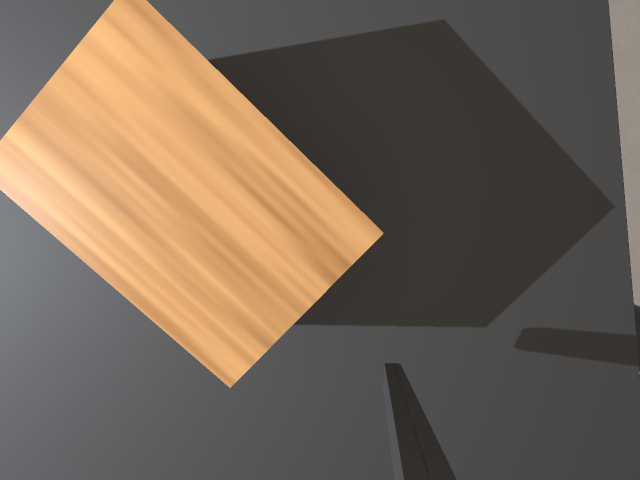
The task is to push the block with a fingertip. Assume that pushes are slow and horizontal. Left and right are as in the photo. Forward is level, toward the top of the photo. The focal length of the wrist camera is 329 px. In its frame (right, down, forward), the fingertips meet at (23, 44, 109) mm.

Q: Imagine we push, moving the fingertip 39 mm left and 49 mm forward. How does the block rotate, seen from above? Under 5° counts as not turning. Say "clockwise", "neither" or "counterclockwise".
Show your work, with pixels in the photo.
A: The push goes from (390, 372) to (270, 224).
In the photo, it goes mostly up.
The center of mass is at (212, 200). Projected to the push's height, it's at (205, 200).
The push's line passes right of the center of mass.
Pushing up, right of the center of mass, turns it counterclockwise.
Answer: counterclockwise
